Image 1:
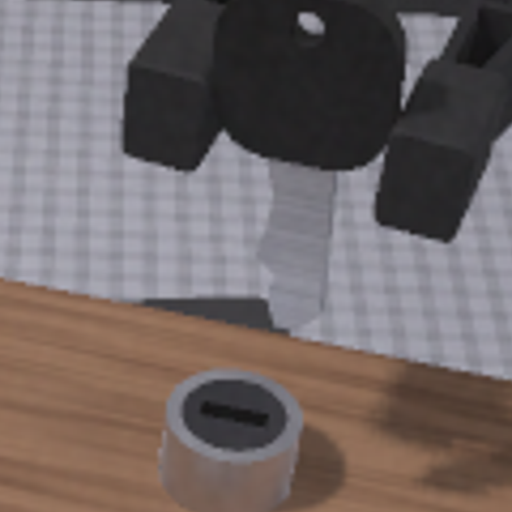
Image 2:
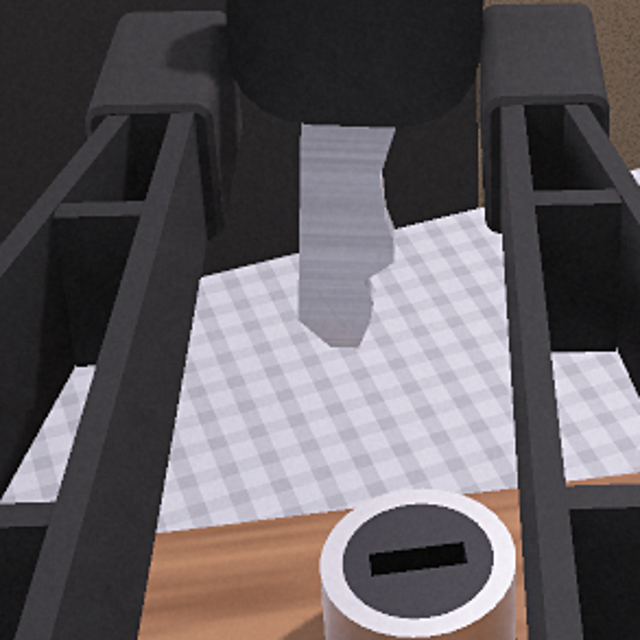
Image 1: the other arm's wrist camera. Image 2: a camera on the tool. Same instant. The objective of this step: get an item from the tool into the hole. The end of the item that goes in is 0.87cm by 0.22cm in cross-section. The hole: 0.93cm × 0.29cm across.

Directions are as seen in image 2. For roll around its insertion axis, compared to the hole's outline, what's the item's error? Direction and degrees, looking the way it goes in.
Clockwise 7.5°

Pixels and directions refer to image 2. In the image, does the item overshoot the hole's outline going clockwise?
Yes.

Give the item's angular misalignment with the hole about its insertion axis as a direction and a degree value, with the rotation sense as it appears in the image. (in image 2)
clockwise 7.5 deg

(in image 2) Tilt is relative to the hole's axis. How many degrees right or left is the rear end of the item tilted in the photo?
4.1° right.

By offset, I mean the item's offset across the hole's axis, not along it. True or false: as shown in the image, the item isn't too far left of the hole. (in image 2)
False

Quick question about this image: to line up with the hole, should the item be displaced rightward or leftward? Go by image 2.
It should be displaced rightward.

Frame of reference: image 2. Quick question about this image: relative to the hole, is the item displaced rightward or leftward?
It's displaced leftward.

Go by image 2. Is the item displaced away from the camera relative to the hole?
Yes

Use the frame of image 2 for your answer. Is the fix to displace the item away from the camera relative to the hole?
No

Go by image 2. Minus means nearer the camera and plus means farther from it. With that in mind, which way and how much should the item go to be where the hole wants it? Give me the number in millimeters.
-6 mm
